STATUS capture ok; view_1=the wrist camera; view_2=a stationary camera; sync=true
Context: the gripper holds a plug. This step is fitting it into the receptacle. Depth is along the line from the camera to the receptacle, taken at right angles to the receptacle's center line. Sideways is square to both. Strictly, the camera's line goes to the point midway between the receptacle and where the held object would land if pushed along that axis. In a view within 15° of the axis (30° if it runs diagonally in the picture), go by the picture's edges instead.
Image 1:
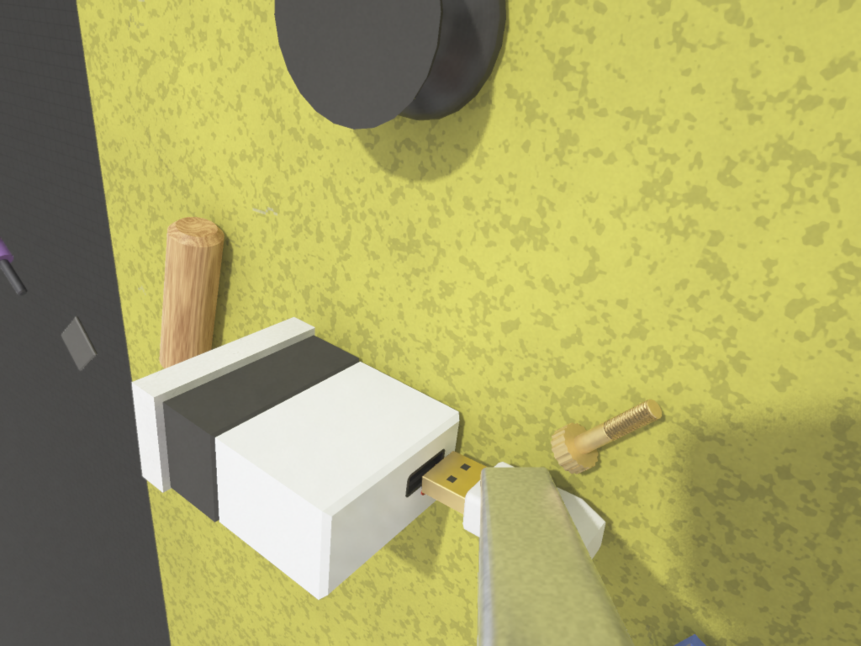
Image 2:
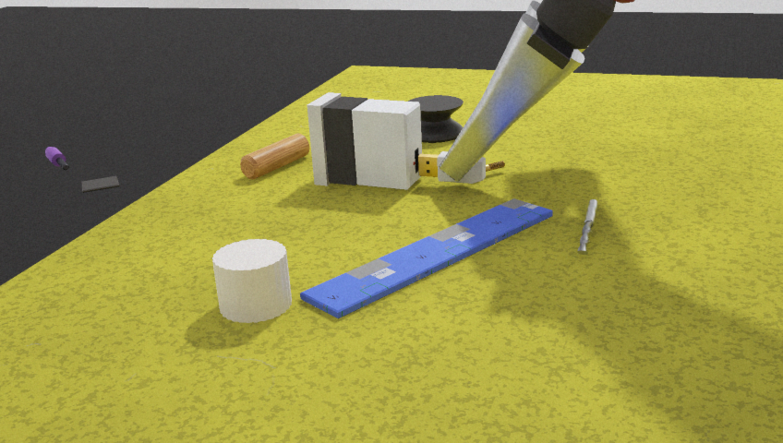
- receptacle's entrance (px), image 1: (425, 472)
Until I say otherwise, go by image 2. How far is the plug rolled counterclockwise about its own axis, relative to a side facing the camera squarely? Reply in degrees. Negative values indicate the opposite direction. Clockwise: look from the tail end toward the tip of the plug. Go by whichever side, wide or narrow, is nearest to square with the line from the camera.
22
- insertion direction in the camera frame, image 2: [-0.92, -0.11, 0.37]
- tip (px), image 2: (419, 164)
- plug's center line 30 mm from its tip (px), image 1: (557, 531)
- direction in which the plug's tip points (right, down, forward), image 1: [-0.81, -0.29, 0.52]
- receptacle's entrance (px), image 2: (417, 160)
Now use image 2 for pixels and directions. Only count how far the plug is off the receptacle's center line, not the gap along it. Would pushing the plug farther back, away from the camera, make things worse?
Yes
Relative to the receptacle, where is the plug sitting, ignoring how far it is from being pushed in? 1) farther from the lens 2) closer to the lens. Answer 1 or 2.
1
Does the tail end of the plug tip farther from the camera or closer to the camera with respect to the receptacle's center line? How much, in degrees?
farther, 3°
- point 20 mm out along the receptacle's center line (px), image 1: (501, 516)
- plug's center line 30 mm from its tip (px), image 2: (470, 168)
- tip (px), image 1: (437, 470)
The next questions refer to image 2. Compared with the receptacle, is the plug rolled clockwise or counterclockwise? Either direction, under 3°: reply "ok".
ok
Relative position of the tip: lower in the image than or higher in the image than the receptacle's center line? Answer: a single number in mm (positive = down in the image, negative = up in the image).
2.3
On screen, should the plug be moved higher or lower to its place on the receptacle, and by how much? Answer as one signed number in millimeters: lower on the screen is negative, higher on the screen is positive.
+2.3 mm
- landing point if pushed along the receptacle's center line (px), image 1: (432, 467)
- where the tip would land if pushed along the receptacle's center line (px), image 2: (417, 164)
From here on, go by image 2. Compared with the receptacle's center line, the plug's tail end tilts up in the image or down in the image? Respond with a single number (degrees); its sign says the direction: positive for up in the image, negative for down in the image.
1
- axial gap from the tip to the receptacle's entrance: 1.4 mm
